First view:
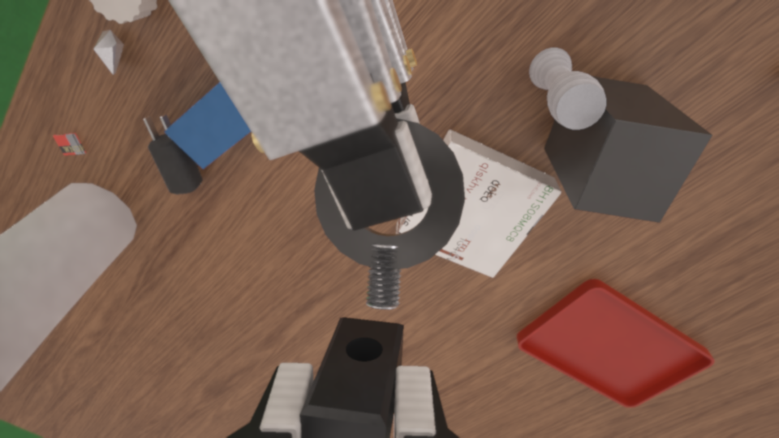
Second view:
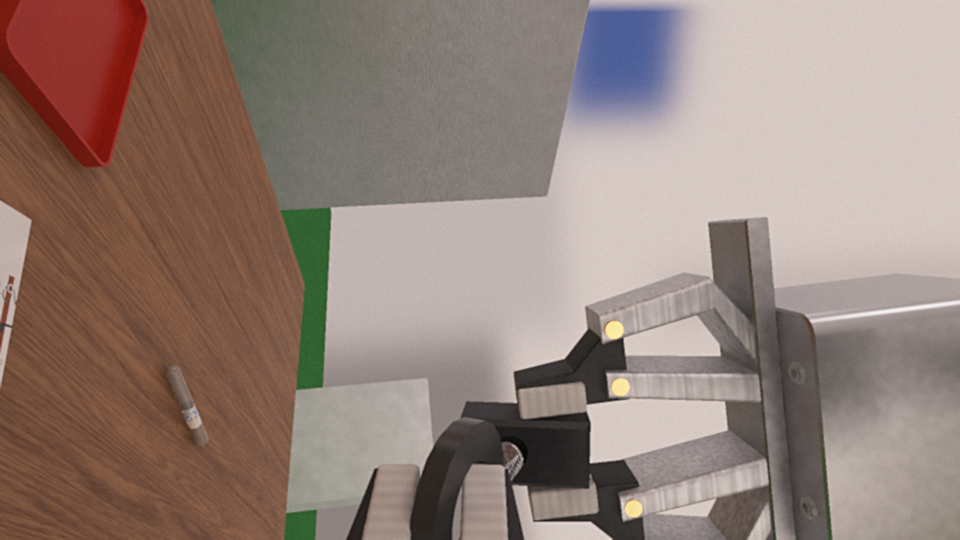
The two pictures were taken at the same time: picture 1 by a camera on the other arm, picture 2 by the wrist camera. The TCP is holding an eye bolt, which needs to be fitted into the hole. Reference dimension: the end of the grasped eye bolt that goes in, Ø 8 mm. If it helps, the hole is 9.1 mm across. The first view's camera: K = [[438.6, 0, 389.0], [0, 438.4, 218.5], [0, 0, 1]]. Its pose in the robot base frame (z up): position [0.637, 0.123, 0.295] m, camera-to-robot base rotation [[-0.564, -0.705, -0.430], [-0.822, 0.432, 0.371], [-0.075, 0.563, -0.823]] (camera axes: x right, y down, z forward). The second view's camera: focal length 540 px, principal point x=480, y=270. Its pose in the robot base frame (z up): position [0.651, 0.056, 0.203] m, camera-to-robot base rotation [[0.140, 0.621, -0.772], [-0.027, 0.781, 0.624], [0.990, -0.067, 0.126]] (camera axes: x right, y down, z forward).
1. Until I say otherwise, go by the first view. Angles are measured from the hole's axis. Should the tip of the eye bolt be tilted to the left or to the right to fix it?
The tip should be tilted to the right.
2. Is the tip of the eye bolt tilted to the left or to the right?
The tip is tilted to the left.
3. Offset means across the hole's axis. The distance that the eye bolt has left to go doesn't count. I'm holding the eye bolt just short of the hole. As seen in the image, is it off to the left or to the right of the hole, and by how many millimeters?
To the right, 4.0 mm
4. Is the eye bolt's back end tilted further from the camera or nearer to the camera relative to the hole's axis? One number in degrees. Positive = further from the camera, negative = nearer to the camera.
+18
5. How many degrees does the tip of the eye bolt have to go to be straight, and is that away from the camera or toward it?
18°, away from the camera
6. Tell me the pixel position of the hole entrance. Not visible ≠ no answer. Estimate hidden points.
x=364, y=349
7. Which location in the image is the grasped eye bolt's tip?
x=382, y=305
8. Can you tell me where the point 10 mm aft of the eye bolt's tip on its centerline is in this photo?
x=385, y=262
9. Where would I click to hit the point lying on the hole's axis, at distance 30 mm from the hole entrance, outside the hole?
x=366, y=237
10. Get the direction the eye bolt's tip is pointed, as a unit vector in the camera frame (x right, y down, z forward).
[-0.07, 1.00, 0.07]
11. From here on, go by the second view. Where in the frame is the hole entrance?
x=510, y=452
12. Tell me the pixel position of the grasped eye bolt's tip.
x=507, y=457
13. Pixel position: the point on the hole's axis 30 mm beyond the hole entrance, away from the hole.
x=506, y=510
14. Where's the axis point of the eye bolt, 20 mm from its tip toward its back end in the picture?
x=474, y=495
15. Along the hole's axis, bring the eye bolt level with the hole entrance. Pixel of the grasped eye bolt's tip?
x=509, y=437
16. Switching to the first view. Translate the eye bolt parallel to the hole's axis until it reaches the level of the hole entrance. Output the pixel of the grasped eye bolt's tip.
x=380, y=350
